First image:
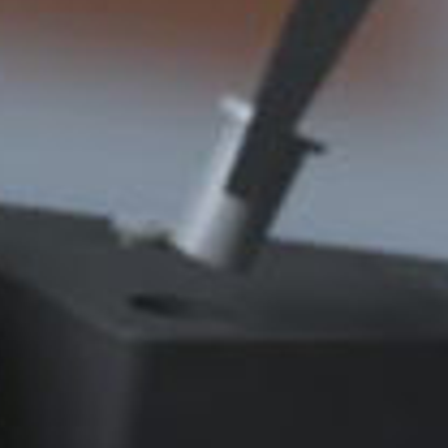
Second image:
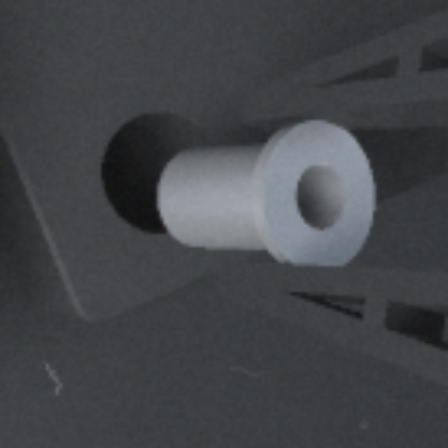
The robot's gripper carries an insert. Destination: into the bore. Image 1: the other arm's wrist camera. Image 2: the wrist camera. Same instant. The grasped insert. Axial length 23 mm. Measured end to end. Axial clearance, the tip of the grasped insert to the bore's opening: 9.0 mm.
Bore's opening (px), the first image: (182, 308)
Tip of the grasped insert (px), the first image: (209, 256)
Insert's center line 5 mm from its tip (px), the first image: (224, 227)
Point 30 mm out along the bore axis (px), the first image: (214, 117)
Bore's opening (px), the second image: (161, 173)
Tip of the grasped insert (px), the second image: (199, 197)
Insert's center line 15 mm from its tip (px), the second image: (273, 196)
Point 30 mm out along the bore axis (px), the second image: (244, 161)
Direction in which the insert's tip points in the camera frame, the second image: [-0.50, -0.12, 0.86]
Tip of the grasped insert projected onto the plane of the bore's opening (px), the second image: (176, 198)
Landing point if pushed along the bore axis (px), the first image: (200, 314)

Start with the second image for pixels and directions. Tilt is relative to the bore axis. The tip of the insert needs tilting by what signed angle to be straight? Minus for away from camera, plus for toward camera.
-17°

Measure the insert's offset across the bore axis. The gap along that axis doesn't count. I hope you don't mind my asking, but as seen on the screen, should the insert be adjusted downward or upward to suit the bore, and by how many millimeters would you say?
Upward, 4 mm

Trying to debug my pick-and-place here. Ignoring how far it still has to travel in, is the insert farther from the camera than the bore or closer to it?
Farther

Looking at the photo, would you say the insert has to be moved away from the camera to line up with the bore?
No
